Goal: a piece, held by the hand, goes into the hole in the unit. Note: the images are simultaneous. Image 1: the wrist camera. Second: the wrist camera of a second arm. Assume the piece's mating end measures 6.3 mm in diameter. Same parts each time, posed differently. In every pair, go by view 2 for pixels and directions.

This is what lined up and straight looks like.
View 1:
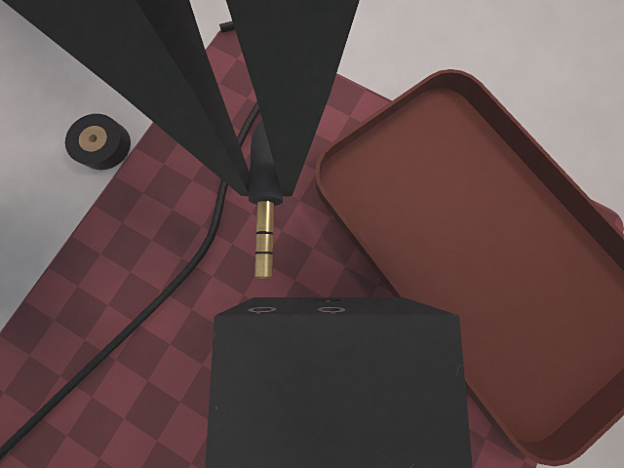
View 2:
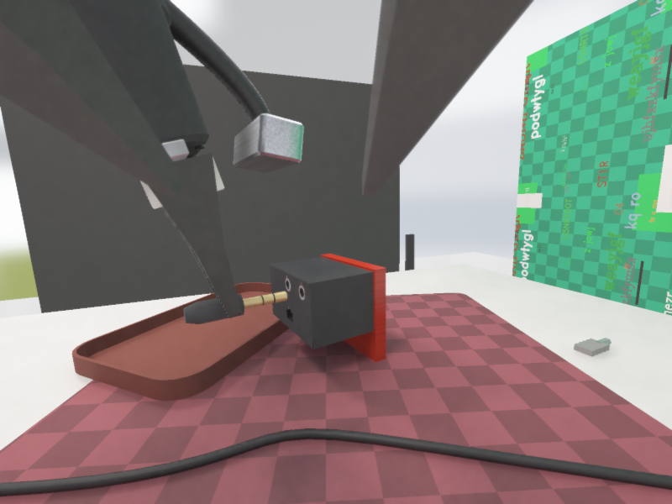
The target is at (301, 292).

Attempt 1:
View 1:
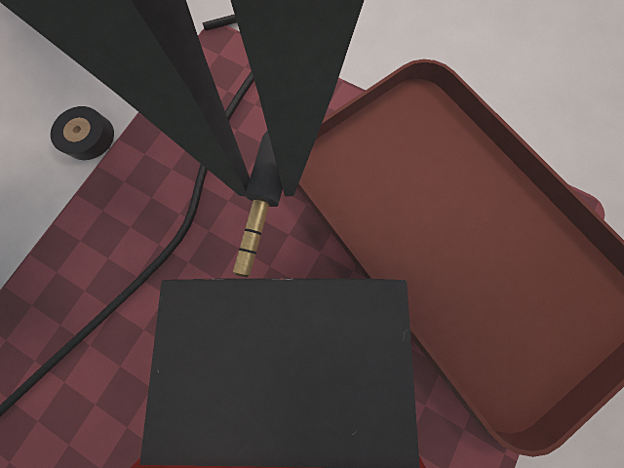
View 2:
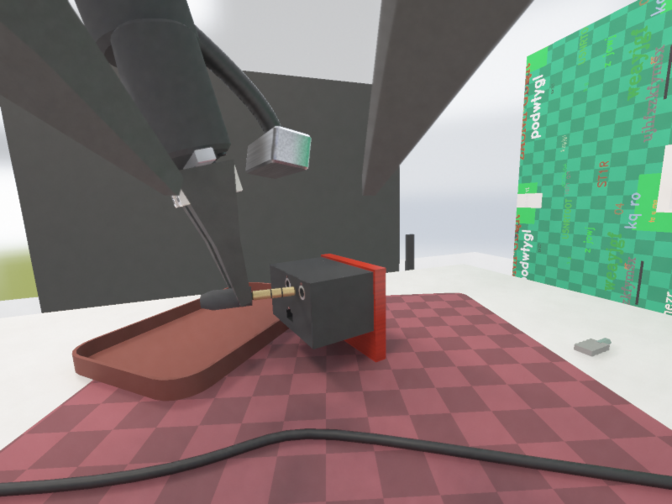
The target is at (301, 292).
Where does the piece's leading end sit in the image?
(294, 291)

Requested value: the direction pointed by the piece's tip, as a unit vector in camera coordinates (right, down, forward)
[0.95, -0.07, 0.30]

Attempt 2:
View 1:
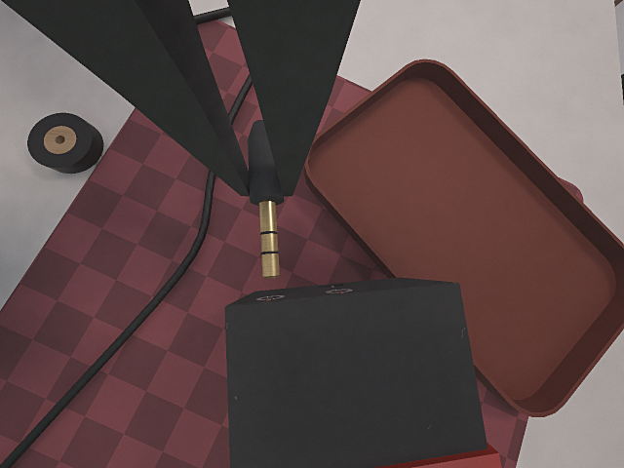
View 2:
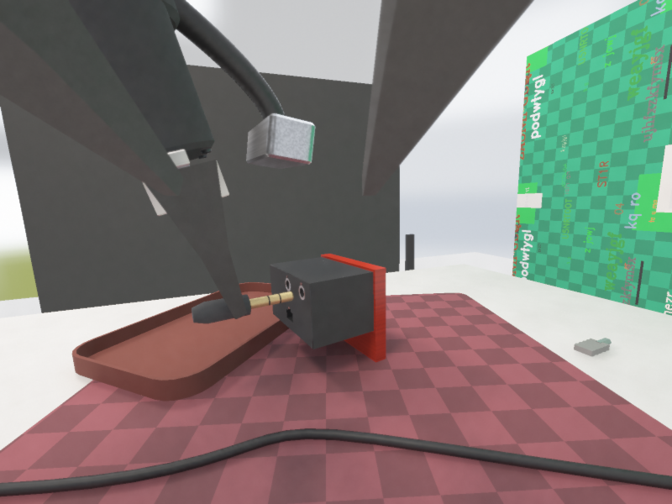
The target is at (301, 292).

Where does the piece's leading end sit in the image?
(292, 295)

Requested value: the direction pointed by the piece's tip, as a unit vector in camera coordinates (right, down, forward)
[0.86, -0.11, 0.50]
